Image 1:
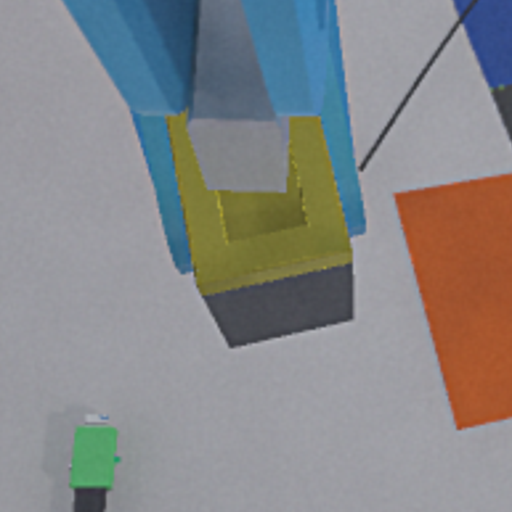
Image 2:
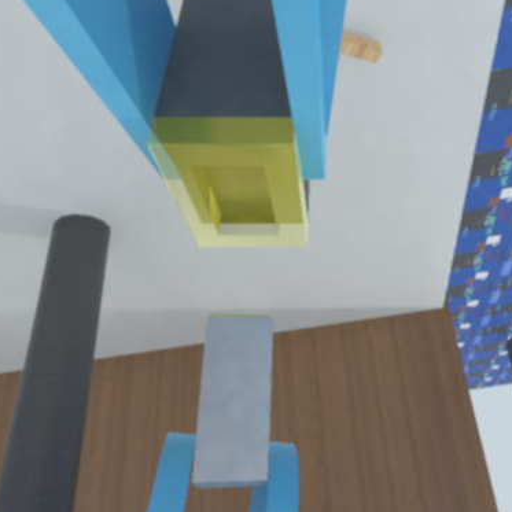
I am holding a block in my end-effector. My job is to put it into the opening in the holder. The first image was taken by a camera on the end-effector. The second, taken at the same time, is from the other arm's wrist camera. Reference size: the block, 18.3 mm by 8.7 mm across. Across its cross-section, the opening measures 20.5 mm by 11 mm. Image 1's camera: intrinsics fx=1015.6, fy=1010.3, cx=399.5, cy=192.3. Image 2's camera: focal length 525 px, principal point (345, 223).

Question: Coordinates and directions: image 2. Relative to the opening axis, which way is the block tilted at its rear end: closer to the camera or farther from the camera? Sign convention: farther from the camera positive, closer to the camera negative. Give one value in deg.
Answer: 4.6
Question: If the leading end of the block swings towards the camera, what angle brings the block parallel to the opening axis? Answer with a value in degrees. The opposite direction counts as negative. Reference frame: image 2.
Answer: -4.6
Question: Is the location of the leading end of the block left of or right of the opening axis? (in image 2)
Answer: right
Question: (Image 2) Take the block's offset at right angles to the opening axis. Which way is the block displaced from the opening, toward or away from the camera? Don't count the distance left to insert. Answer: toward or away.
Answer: away
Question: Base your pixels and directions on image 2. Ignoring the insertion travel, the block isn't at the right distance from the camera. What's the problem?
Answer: It's too far from the camera.
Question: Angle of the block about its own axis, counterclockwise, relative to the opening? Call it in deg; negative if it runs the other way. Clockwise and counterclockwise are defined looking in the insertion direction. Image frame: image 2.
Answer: -14.0
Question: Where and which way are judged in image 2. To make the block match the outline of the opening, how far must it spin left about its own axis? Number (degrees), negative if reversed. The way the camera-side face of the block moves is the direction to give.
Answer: 14.0
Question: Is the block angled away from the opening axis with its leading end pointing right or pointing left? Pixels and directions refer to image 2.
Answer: left
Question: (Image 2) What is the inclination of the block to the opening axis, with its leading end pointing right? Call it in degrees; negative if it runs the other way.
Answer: -2.7
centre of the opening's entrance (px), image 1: (252, 163)
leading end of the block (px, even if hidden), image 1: (251, 116)
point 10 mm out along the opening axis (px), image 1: (244, 132)
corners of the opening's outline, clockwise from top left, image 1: (199, 105), (277, 89), (308, 224), (226, 242)
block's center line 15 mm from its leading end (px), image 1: (242, 62)
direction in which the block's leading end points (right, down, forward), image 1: [-0.08, 0.29, 0.95]
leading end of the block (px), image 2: (236, 330)
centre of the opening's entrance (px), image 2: (238, 204)
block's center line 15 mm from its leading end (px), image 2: (229, 437)
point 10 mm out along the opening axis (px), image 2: (231, 258)
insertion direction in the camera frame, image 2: [0.00, -0.86, 0.52]
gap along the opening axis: 20.4 mm
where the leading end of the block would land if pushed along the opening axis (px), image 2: (249, 215)
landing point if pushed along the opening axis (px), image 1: (266, 183)
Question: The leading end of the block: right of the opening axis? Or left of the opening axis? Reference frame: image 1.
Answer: right
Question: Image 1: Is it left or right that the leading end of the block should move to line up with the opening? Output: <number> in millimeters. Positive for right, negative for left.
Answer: -1.2
